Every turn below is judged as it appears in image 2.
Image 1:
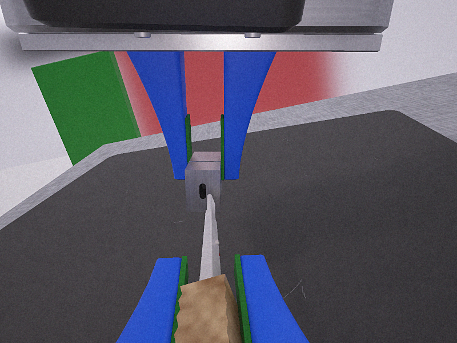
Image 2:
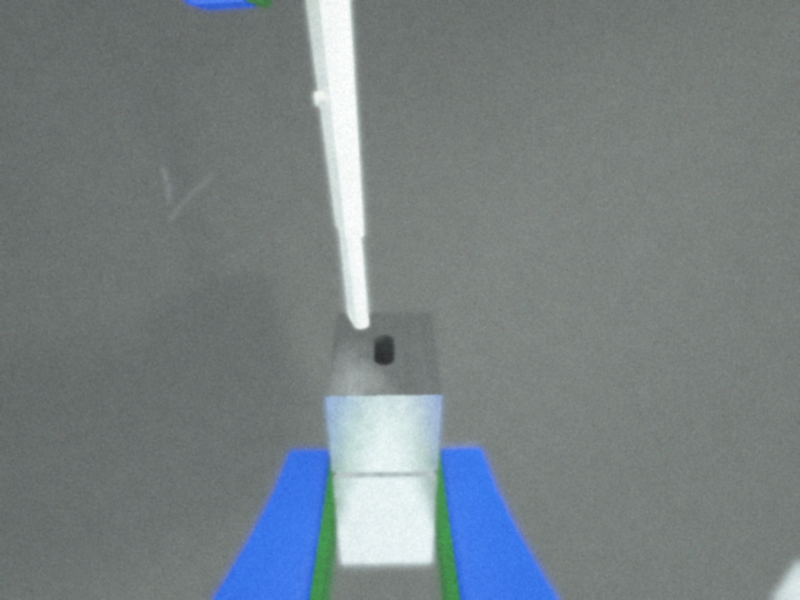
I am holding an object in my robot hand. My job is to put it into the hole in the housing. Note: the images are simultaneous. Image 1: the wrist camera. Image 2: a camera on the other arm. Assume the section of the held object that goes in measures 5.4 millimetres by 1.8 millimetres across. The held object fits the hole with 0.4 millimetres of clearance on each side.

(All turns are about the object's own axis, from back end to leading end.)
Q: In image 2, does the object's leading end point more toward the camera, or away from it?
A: away

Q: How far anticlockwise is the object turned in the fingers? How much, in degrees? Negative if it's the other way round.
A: 17
